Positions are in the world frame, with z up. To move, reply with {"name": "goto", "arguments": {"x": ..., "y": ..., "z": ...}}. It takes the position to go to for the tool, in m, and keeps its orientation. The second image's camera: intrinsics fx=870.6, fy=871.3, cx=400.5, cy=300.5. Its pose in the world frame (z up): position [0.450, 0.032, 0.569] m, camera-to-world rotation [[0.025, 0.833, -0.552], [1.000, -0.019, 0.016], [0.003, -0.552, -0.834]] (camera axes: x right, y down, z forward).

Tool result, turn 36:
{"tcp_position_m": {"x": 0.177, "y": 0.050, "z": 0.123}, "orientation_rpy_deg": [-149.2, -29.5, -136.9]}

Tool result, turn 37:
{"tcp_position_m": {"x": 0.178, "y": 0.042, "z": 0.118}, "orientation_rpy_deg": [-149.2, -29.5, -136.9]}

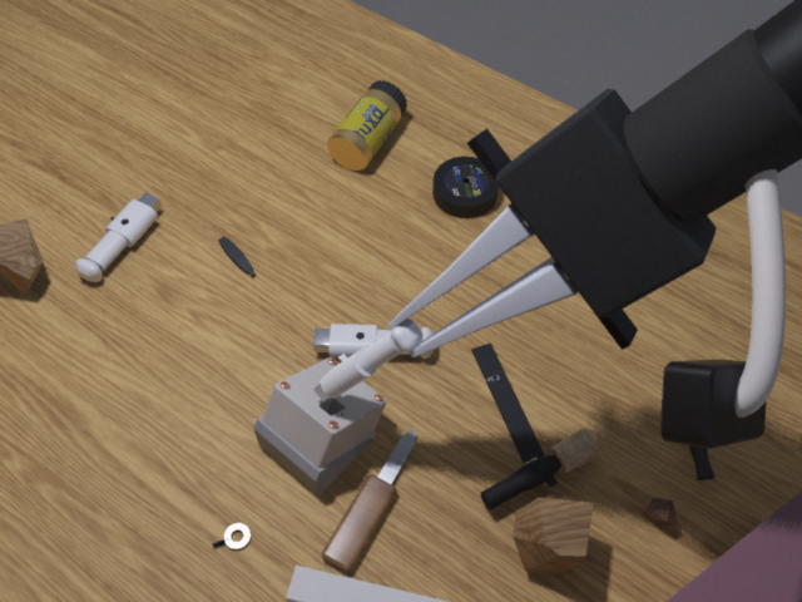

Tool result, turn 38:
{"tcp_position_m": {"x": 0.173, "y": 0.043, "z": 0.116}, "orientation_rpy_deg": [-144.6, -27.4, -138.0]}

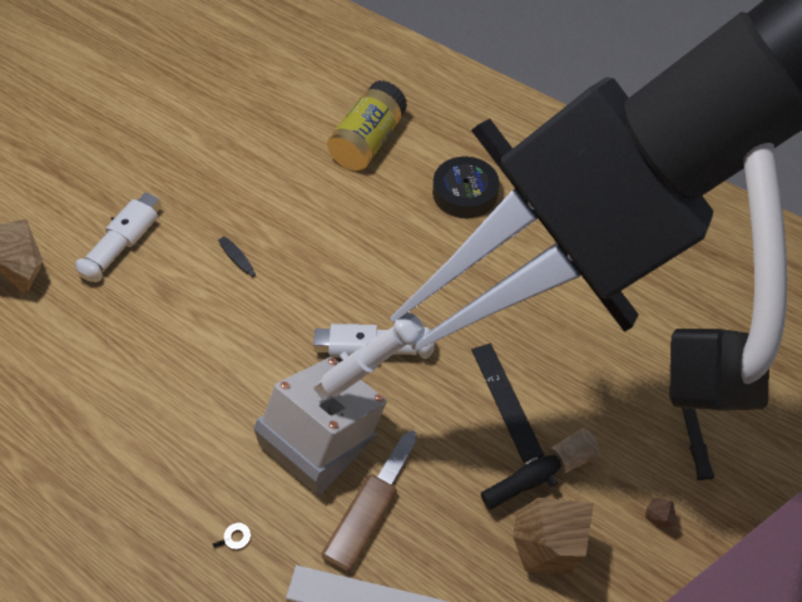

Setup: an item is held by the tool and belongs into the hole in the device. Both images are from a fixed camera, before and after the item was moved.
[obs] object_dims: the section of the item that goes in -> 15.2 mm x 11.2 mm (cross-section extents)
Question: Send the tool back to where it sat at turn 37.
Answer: {"name": "goto", "arguments": {"x": 0.178, "y": 0.042, "z": 0.118}}

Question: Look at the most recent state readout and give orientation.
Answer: [-144.6, -27.4, -138.0]
